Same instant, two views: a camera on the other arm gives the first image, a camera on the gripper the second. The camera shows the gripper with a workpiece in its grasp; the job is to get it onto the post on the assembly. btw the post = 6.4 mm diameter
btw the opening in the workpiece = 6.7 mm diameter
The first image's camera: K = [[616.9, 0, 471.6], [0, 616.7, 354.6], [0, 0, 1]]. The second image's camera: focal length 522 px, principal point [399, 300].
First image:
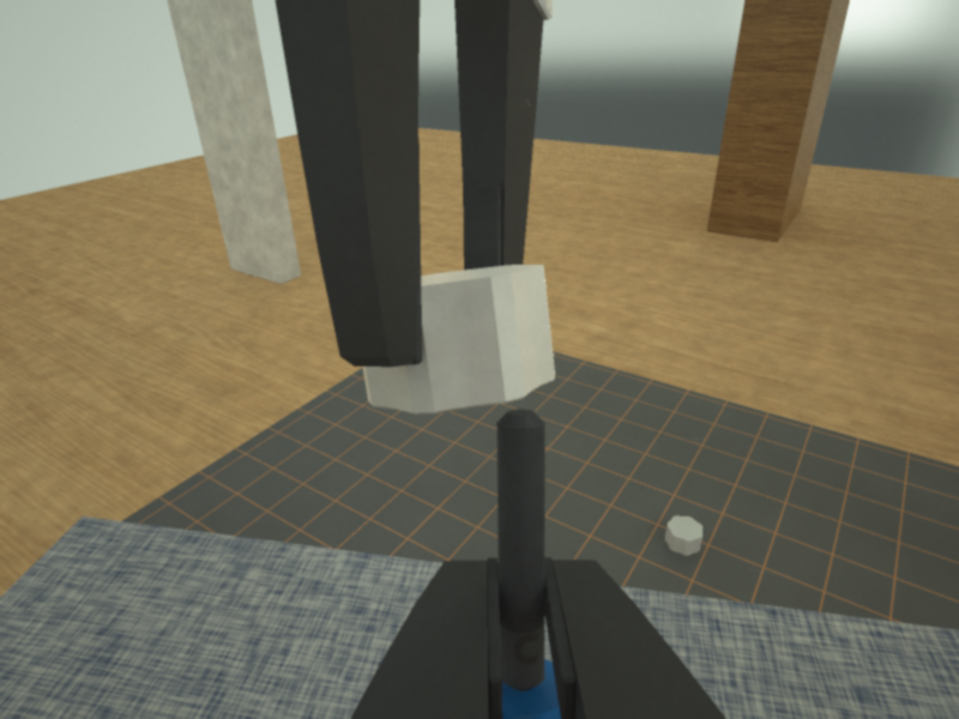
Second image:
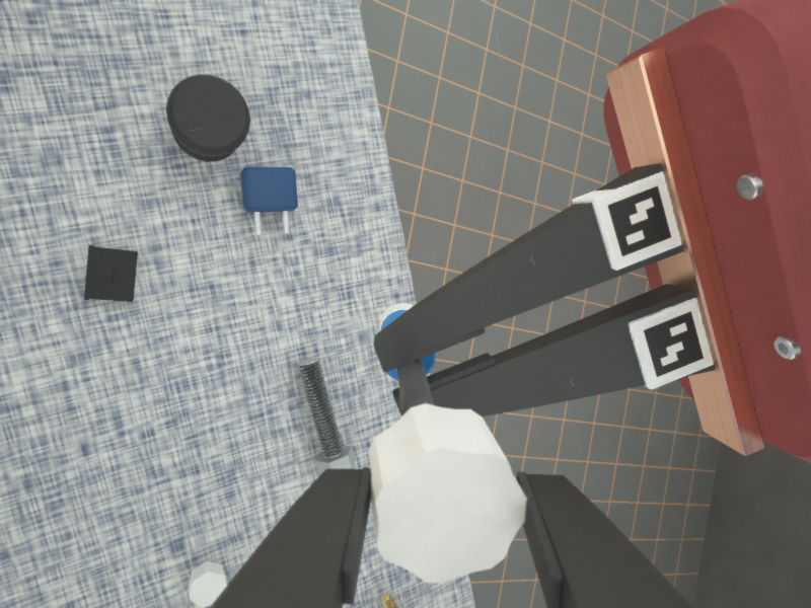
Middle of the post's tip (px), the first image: [520, 412]
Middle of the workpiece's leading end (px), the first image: [462, 386]
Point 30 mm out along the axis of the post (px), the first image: [519, 176]
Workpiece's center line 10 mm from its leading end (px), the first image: [452, 311]
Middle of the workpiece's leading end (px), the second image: [433, 464]
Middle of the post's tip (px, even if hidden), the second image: [419, 418]
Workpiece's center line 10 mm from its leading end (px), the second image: [445, 499]
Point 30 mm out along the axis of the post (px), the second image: [437, 514]
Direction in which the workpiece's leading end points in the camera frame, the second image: [-0.13, -0.26, 0.96]
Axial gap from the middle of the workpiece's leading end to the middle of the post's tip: 3.5 mm
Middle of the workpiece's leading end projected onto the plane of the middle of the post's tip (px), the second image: [431, 454]
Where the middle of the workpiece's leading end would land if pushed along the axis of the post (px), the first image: [462, 412]

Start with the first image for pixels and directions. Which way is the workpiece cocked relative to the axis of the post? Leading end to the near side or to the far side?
Far side

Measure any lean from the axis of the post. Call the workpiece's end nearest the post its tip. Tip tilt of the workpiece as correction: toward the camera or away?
As correction, the tip should be tilted 3.4° toward the camera.

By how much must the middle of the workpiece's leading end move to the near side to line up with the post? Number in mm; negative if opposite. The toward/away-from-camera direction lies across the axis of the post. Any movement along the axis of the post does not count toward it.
0.3

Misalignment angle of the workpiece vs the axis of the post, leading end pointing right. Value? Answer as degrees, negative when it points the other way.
6.3

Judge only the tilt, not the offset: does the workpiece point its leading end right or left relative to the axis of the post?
Right

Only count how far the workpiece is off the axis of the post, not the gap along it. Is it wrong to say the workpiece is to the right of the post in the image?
Yes

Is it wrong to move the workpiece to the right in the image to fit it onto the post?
No

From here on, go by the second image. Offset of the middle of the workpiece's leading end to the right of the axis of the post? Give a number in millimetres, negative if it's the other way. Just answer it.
0.9

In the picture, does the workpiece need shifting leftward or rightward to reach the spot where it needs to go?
It needs shifting leftward.
